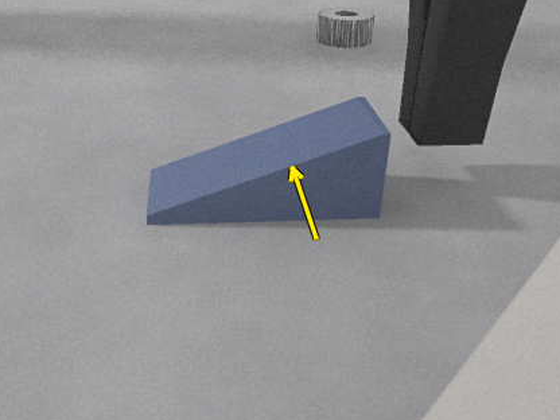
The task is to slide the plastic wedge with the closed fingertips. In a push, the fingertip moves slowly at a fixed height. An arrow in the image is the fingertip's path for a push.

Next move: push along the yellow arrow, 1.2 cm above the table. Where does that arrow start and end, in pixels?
From (316, 238) to (292, 168)

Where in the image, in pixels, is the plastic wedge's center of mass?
(289, 169)

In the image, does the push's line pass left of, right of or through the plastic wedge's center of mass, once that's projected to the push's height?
Through it

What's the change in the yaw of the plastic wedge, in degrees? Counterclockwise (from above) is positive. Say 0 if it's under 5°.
0
